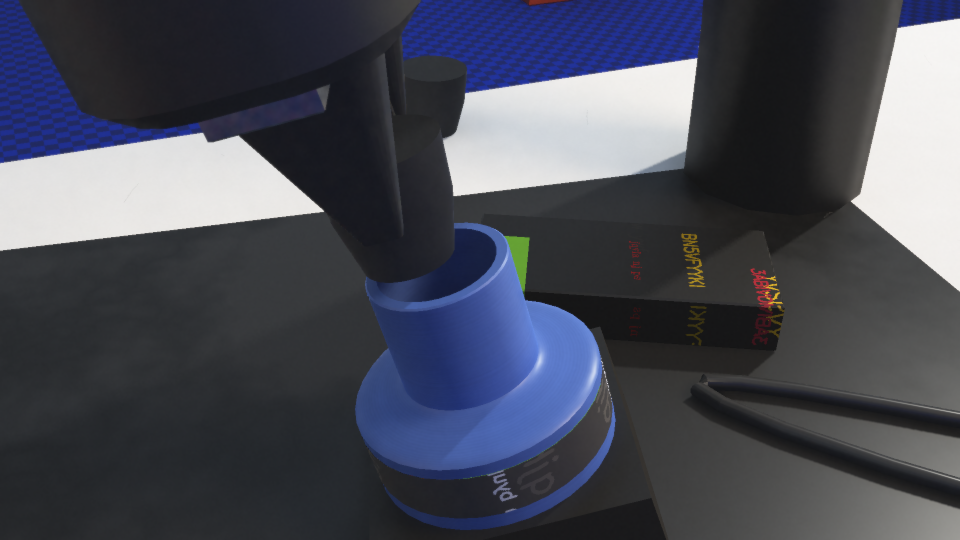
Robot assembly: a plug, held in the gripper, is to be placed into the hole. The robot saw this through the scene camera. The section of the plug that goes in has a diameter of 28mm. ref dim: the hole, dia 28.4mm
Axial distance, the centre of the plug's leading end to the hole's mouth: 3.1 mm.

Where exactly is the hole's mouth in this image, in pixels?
[436, 263]
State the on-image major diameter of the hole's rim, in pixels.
125 px
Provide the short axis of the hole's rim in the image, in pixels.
65 px
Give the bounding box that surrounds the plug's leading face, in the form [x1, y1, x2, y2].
[364, 233, 454, 282]
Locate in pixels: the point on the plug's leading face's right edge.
[453, 242]
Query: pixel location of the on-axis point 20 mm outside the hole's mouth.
[410, 189]
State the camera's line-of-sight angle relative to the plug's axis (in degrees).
63°
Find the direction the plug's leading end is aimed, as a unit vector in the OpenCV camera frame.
[0.24, 0.84, 0.48]
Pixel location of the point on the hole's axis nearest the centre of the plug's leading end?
[432, 252]
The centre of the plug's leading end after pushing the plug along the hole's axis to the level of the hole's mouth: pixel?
[413, 268]
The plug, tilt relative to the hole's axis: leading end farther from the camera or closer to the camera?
Closer
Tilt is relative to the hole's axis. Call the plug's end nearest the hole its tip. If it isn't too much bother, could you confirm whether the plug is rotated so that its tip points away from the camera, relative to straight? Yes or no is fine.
No
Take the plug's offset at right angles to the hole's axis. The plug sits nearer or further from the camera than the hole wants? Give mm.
Further, 1.6 mm.
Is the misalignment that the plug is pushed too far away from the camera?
Yes
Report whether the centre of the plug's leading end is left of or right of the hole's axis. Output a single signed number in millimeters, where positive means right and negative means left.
-5.3
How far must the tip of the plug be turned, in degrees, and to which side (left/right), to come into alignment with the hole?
2 degrees, right
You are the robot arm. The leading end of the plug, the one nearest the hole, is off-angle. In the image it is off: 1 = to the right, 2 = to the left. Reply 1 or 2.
2
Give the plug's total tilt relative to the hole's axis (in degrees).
4°
